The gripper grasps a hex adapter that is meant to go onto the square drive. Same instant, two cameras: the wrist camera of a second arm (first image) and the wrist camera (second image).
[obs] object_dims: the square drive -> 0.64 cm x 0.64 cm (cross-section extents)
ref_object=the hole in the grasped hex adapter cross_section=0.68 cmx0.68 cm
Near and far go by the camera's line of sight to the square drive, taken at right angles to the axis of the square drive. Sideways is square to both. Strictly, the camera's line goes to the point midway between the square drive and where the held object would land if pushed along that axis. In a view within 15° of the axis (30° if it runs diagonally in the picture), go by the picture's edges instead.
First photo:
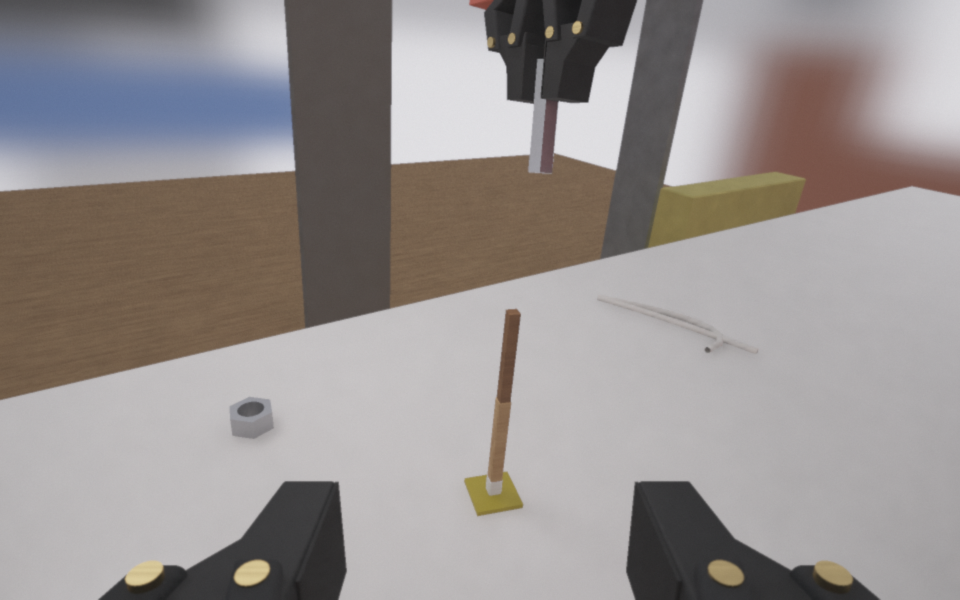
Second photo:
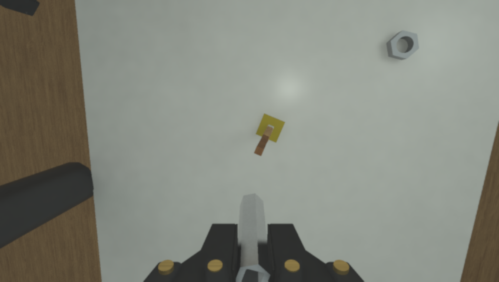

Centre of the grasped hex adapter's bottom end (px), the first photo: (540, 172)
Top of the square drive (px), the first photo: (513, 311)
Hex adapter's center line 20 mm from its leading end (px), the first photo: (544, 128)
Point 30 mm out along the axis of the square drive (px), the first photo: (519, 256)
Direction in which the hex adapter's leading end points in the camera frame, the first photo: [-0.06, 0.97, 0.25]
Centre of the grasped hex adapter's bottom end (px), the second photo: (251, 202)
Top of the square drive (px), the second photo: (258, 151)
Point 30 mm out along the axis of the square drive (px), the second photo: (253, 161)
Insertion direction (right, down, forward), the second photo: [0.15, -0.20, 0.97]
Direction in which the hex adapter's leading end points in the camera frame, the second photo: [0.00, -0.31, 0.95]
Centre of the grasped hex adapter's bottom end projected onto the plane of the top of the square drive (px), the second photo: (264, 165)
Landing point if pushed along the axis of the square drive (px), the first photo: (524, 303)

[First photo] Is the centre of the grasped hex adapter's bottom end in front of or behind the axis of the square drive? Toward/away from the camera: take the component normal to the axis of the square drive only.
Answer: Behind

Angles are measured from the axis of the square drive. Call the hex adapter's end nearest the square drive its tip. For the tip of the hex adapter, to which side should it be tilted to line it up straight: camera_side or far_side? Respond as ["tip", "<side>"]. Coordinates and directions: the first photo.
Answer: ["tip", "far_side"]

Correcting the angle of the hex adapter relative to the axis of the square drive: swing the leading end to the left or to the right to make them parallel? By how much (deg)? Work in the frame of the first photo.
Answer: Left, 1.8°

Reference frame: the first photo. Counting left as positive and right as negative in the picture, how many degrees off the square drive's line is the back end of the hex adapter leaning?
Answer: 1.8°

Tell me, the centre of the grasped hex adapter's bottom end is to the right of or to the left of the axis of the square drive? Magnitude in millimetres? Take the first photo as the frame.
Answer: Right, 5.2 mm

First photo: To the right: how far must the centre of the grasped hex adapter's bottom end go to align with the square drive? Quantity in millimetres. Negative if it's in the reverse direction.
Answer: -5.2
